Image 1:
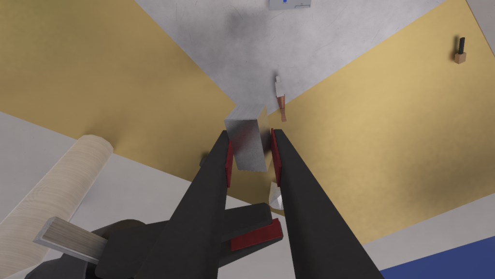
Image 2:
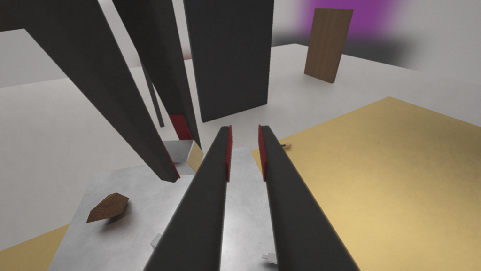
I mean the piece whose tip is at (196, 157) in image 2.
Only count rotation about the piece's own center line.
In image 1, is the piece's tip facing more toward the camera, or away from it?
away
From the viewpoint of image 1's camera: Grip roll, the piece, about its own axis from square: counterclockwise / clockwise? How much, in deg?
clockwise, 17.9 degrees
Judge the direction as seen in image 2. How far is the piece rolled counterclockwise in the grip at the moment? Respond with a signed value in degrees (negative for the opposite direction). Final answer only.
17.9
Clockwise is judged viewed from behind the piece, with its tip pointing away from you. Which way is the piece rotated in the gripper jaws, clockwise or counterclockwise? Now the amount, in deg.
clockwise, 17.9 degrees
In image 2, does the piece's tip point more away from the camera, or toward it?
toward
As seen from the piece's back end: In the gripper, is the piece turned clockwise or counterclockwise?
clockwise
